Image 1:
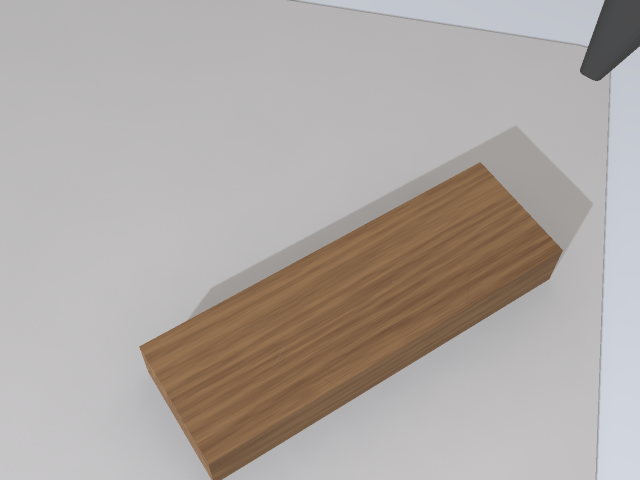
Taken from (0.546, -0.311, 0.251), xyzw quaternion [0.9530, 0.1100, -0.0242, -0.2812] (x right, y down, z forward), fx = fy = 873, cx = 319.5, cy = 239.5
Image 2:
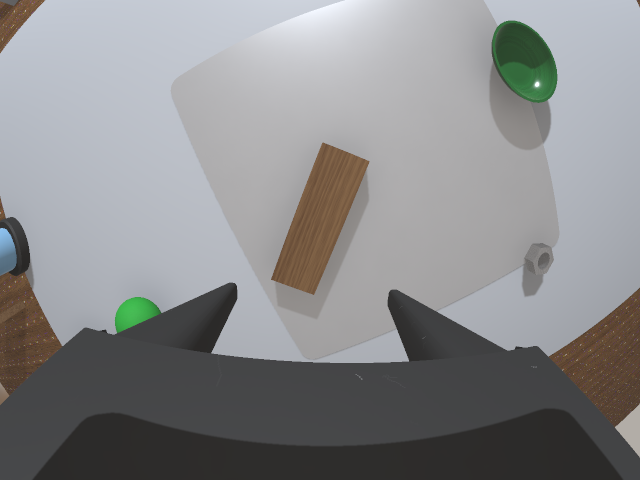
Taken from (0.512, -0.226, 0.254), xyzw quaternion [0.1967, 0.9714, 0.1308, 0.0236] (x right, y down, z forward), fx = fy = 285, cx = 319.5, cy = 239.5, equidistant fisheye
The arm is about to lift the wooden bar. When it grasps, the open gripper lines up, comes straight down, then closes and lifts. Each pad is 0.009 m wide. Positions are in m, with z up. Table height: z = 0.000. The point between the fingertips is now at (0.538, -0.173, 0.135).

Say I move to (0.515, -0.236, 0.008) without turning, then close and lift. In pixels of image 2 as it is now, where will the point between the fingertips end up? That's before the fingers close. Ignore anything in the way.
(310, 155)

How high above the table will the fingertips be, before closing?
0.008 m

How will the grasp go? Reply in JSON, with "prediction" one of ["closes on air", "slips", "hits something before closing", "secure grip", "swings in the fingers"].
{"prediction": "hits something before closing"}

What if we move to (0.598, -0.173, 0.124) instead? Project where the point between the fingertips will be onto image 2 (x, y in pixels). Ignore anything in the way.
(213, 321)

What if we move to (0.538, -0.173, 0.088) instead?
(314, 261)
